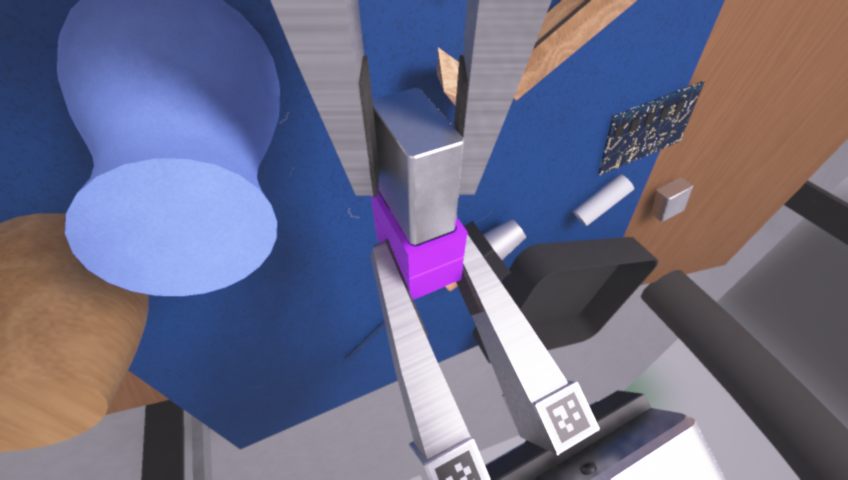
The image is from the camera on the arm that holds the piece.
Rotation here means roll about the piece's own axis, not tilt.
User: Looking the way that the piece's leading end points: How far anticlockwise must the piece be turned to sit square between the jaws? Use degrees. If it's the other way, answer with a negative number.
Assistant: -25
